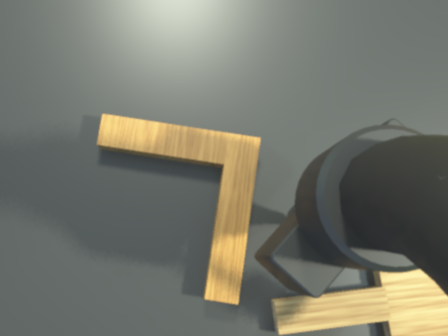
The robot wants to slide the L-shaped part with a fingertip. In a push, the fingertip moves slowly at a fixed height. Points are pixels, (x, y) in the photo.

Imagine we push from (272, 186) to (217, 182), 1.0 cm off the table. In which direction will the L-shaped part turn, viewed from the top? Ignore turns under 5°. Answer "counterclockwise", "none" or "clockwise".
none

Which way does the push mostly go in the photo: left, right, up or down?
left
